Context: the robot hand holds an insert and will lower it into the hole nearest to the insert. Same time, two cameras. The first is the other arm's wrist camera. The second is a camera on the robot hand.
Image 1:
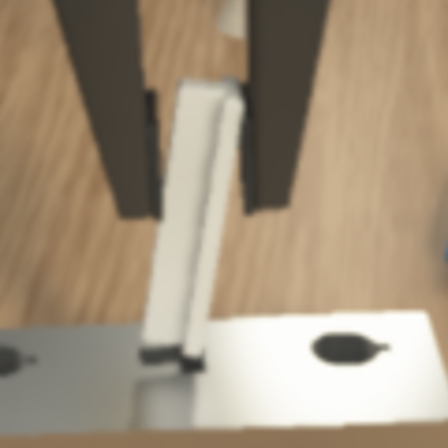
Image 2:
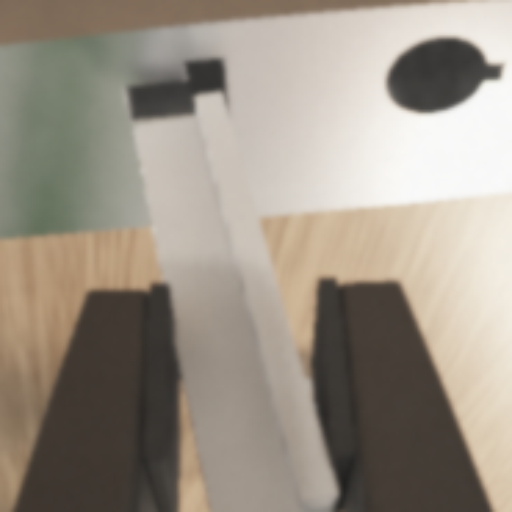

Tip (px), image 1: (171, 339)
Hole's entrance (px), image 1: (171, 355)
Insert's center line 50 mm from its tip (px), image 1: (207, 101)
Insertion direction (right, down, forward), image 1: [0.03, 0.81, 0.58]
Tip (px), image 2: (178, 127)
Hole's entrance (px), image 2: (177, 100)
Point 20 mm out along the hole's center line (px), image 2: (182, 222)
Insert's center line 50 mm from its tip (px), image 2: (269, 503)
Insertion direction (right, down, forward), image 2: [-0.07, -0.72, 0.69]
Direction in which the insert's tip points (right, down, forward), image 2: [-0.20, -0.71, 0.67]
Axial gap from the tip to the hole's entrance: 4 mm
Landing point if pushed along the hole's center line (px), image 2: (177, 105)
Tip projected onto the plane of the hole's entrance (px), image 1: (171, 357)

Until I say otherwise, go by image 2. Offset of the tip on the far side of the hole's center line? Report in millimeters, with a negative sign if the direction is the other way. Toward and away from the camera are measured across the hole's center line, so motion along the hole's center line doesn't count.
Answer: 1

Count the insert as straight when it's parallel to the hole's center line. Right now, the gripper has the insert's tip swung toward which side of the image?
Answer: Left

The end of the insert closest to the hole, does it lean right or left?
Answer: It leans left.

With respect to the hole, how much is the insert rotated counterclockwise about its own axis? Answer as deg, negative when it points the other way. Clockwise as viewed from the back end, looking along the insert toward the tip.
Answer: -2.1

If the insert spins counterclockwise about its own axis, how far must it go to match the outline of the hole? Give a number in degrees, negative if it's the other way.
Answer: 2.1
